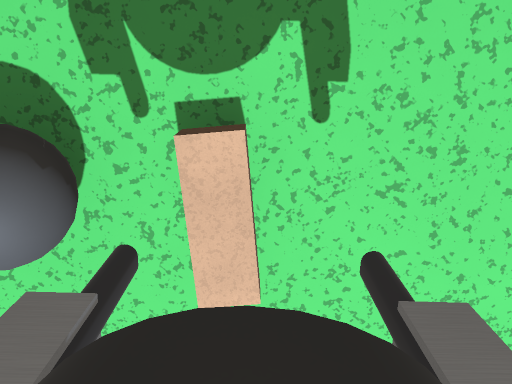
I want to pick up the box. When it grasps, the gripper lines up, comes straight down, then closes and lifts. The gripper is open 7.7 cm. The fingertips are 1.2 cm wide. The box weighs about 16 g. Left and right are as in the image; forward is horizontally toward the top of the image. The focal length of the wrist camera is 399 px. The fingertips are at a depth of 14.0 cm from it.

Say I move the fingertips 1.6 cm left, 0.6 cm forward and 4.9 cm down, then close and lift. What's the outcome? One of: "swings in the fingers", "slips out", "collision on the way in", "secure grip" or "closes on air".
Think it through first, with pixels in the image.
Open fingertips: [132, 198] and [298, 203]
Their height above the table: 2.6 cm
Way in: clear.
Between the pads: nothing. They close 0.4 cm short of it.
Answer: closes on air
